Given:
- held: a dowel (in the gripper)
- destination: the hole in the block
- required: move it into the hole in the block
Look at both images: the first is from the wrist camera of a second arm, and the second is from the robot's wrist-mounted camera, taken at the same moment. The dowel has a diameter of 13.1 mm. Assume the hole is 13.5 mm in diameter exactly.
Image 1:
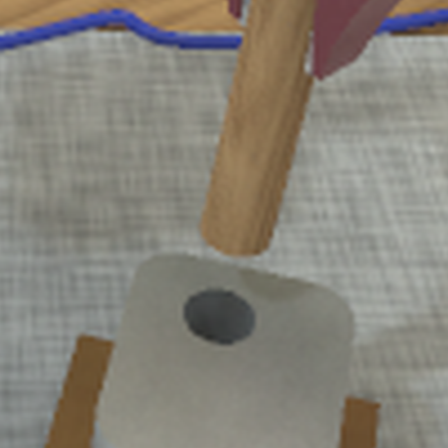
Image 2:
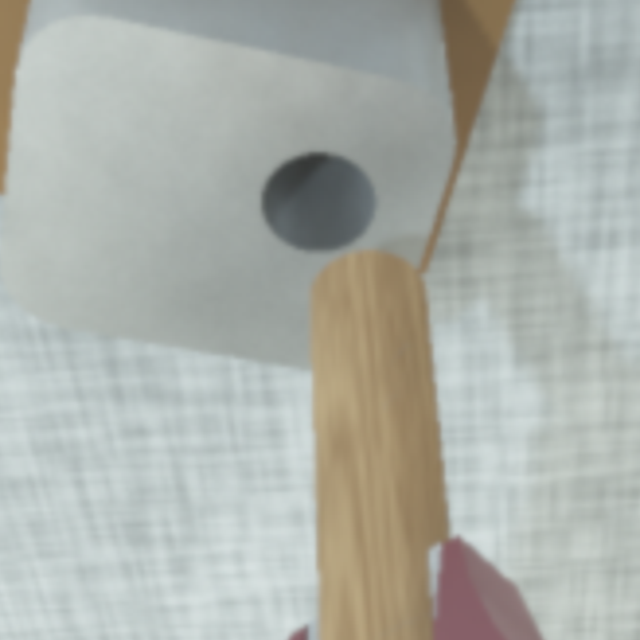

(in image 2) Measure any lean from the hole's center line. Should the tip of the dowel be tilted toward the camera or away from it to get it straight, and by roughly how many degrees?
Away from the camera, 2°
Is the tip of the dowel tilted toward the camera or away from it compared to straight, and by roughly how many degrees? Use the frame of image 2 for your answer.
Toward the camera, 2°
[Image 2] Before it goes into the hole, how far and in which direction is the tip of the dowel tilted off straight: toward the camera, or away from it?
2° toward the camera
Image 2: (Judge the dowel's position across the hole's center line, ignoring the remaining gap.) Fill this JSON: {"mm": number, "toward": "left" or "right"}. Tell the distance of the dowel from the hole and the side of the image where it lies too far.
{"mm": 5, "toward": "right"}
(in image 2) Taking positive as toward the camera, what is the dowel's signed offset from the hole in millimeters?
-1 mm
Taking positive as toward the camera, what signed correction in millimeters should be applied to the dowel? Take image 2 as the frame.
+1 mm
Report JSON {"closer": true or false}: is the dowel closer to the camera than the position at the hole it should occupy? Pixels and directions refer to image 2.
{"closer": false}
